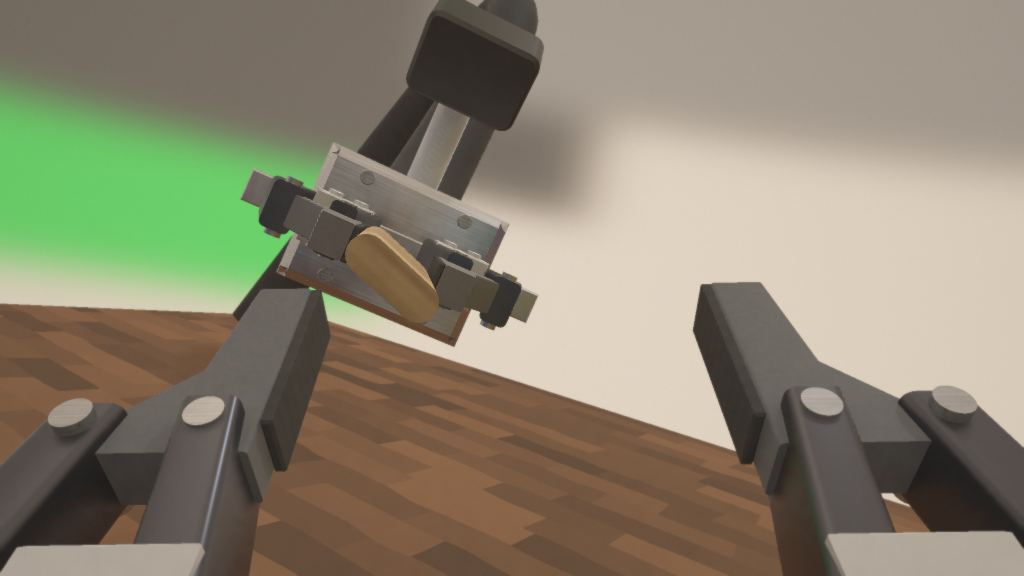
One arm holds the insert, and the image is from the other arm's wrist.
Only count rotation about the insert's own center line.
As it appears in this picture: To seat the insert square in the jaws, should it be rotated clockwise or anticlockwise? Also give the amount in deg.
20 degrees anticlockwise

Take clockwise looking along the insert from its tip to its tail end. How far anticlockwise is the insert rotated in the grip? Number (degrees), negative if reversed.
-20

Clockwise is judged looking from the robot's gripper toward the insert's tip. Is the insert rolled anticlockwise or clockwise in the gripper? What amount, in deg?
20 degrees anticlockwise

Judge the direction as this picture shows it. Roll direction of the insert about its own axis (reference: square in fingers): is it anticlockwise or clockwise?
clockwise
